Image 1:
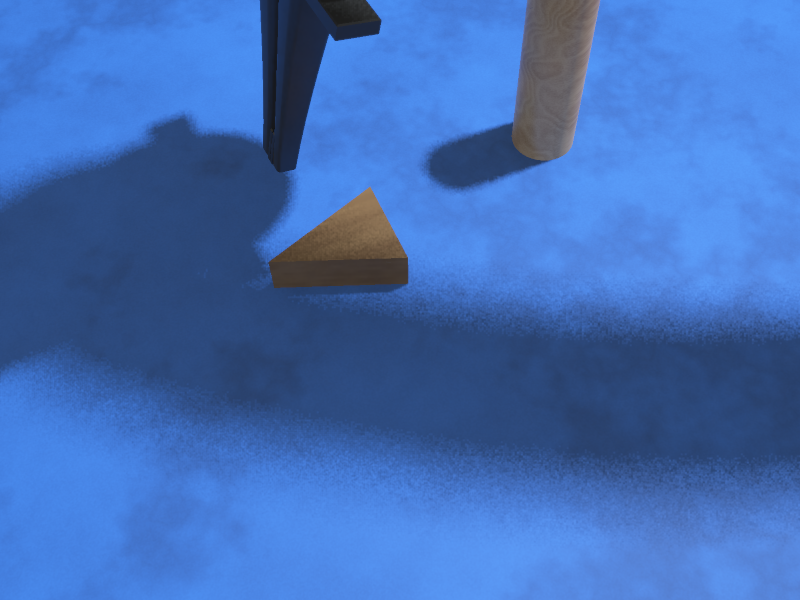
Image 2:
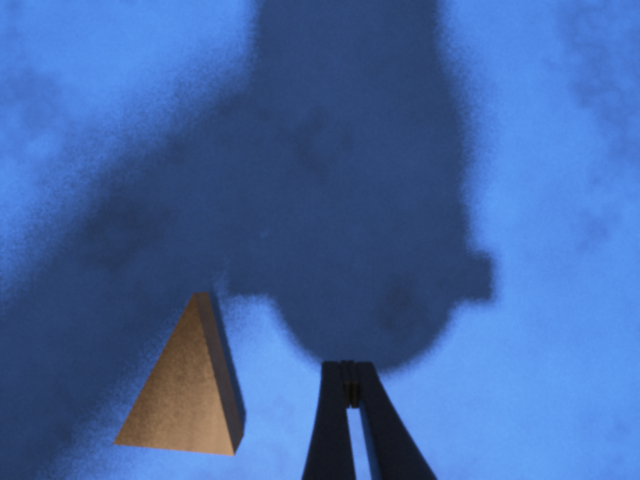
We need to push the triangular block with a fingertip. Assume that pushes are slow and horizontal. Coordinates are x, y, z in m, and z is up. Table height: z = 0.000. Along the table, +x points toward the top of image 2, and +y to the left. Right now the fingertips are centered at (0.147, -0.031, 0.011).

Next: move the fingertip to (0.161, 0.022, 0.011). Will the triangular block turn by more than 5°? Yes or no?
Yes

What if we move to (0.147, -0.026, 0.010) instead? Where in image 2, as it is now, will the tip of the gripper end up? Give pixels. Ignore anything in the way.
(330, 370)

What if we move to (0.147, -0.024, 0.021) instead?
(325, 378)

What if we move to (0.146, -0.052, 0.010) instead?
(410, 374)

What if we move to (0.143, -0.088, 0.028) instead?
(555, 399)

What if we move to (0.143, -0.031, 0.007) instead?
(346, 381)
